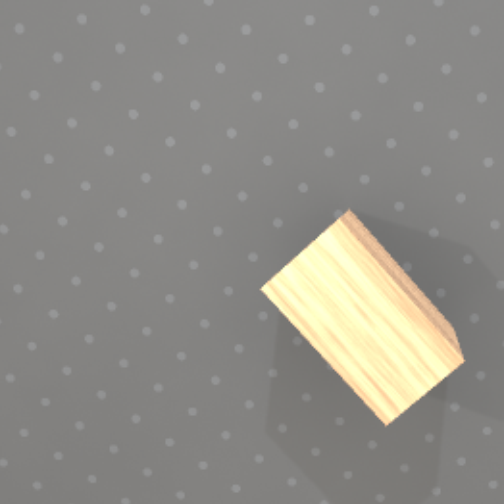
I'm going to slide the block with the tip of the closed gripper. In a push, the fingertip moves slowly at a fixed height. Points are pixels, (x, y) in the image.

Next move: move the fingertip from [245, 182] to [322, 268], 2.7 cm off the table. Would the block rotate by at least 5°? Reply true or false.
false
